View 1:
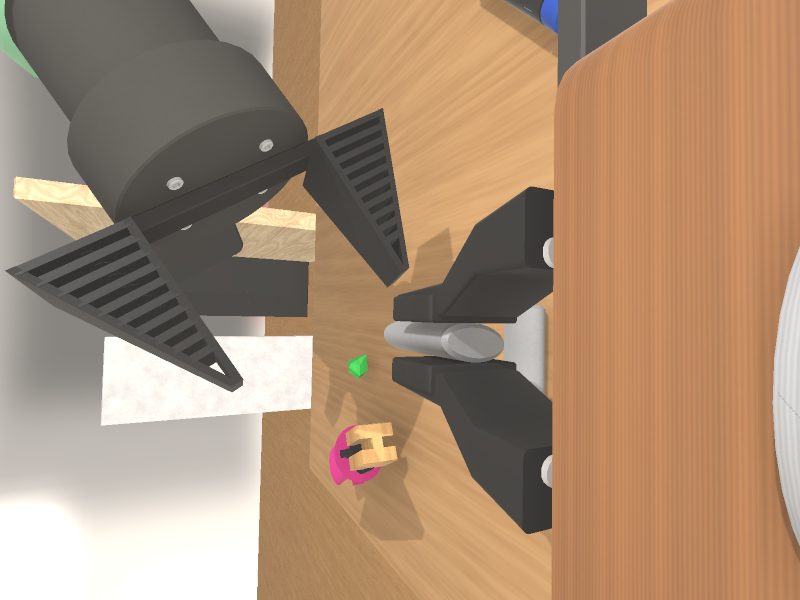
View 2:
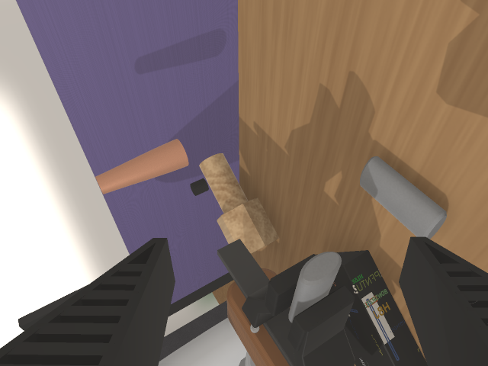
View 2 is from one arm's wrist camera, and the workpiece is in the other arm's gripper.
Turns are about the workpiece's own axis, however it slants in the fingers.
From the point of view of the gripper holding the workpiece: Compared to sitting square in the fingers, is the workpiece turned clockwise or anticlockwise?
clockwise
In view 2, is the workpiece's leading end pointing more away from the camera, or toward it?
toward
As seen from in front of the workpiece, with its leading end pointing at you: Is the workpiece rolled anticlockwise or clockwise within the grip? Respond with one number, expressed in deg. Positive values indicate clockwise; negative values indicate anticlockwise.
-5
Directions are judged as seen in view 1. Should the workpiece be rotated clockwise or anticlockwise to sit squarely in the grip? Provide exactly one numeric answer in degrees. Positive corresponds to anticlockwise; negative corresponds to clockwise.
5
